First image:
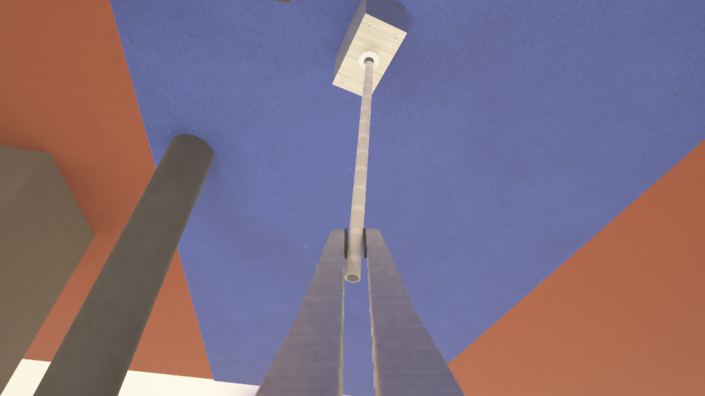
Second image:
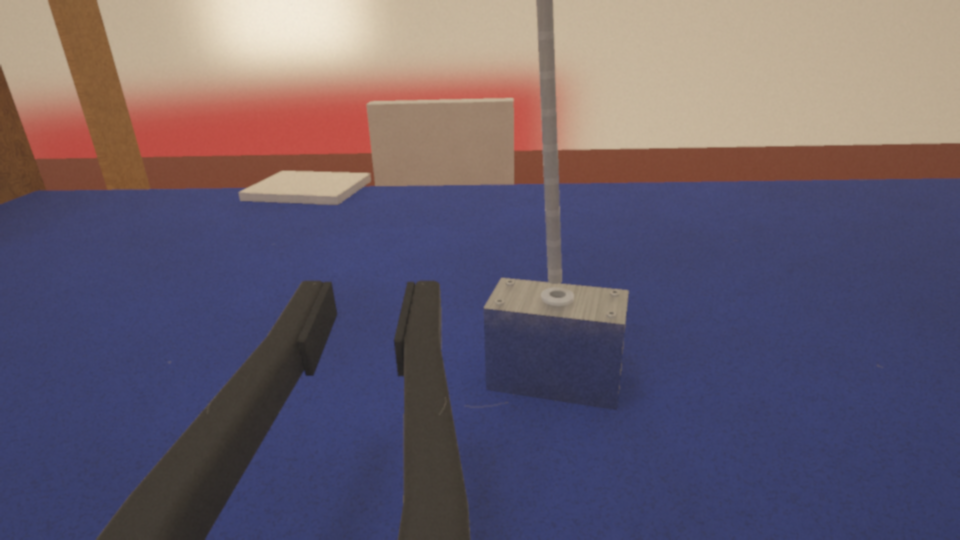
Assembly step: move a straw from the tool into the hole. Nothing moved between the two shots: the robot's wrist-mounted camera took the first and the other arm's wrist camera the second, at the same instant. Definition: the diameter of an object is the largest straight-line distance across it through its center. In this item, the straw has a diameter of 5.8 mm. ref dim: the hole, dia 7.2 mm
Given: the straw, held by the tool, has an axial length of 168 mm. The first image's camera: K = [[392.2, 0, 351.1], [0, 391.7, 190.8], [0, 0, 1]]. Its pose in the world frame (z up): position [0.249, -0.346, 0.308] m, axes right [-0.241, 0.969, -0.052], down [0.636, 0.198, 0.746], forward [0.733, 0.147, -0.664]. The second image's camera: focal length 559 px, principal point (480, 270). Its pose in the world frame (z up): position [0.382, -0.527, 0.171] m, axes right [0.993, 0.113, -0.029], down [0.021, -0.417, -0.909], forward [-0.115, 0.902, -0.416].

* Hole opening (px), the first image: (368, 61)
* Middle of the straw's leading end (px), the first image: (369, 64)
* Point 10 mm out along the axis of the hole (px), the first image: (368, 69)
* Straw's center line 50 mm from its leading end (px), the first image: (366, 105)
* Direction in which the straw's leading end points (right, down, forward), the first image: [0.07, -0.70, 0.71]
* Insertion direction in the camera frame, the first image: [0.05, -0.75, 0.66]
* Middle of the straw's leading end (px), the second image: (555, 281)
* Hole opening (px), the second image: (557, 294)
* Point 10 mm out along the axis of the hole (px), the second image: (558, 272)
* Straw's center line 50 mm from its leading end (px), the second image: (550, 165)
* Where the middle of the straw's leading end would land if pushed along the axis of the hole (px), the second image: (554, 293)
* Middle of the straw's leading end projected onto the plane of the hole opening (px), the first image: (369, 60)
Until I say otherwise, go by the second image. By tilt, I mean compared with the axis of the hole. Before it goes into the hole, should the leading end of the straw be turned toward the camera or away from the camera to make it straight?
toward
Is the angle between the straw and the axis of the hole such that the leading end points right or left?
Right
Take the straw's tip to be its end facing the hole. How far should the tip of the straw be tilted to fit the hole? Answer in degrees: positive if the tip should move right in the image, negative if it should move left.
-3°
